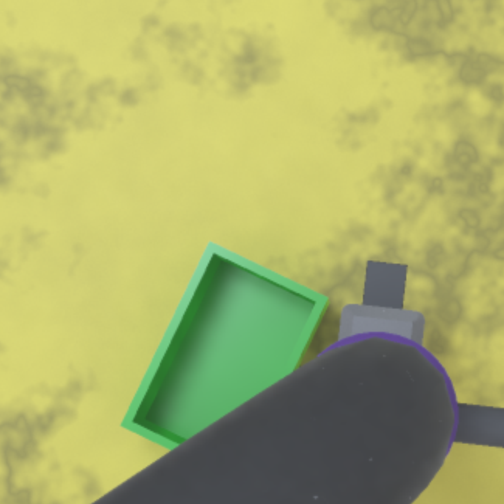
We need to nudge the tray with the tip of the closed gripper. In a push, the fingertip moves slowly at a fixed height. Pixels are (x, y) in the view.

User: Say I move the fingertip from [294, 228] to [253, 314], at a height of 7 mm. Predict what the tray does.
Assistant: It slides along with almost no turn.
